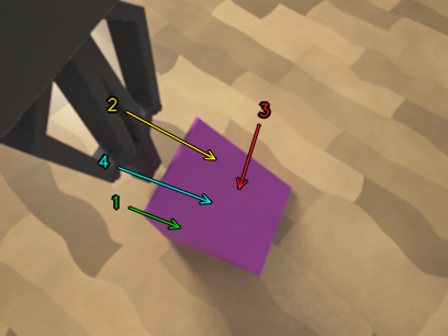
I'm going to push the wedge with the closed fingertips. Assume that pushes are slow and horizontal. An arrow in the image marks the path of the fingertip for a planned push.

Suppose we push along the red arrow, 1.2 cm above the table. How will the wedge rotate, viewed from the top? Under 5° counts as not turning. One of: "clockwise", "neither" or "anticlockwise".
clockwise
